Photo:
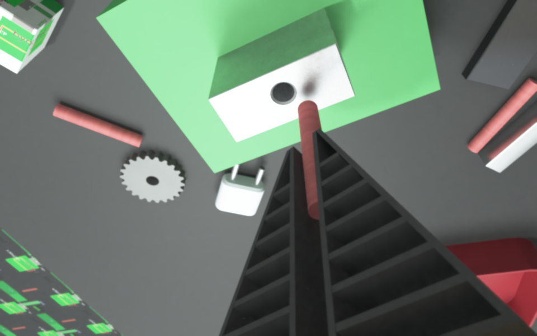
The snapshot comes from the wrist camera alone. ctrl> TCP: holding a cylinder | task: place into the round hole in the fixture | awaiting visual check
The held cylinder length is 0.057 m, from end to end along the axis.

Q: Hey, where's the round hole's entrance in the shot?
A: (283, 93)
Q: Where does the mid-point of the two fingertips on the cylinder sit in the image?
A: (315, 151)
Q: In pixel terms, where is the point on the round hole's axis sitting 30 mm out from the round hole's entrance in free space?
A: (285, 135)
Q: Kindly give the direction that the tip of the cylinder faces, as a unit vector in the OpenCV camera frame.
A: [0.00, -0.66, 0.75]
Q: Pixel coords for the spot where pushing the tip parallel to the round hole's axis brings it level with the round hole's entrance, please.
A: (306, 101)
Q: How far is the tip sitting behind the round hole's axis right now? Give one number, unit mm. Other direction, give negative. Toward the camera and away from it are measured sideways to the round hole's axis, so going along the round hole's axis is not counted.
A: +5.1
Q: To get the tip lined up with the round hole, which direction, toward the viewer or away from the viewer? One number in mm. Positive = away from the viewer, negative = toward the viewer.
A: -5.1
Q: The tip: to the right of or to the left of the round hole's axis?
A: right
